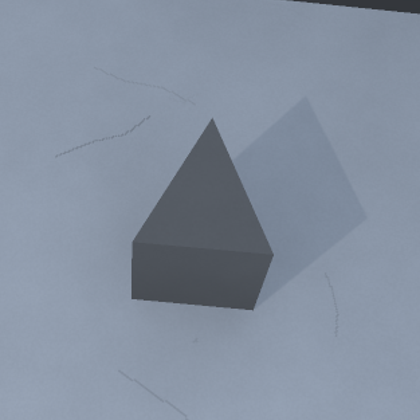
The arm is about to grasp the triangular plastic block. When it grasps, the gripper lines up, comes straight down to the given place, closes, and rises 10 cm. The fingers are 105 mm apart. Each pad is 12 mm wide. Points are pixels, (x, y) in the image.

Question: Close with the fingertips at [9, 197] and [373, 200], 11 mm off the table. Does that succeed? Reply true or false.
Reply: true
